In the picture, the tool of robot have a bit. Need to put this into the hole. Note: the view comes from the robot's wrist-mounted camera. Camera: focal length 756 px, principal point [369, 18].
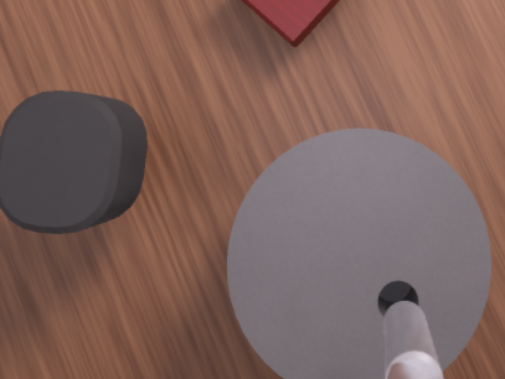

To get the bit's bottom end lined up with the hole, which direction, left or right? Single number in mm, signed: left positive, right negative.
-0.1
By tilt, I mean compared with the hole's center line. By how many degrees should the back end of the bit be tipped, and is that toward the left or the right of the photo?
2°, toward the right.
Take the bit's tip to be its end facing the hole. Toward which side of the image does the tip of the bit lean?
Right
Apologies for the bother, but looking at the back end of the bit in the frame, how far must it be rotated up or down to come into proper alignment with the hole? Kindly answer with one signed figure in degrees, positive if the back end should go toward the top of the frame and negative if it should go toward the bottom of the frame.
-2°
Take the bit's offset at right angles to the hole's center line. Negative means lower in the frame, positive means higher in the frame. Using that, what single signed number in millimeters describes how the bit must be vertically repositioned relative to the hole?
-0.8 mm
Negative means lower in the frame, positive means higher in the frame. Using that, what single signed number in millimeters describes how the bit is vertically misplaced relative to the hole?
+0.8 mm
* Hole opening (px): [398, 302]
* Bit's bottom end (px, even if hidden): [404, 322]
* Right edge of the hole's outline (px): [418, 301]
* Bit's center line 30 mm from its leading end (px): [411, 362]
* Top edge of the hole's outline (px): [398, 280]
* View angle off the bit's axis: 11°
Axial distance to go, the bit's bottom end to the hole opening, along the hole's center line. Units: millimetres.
Can't tell exactly from nearly end-on: about 17 to 36 mm. A side view would help.
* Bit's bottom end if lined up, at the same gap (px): [405, 326]
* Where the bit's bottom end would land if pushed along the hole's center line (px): [397, 298]
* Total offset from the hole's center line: 0.8 mm
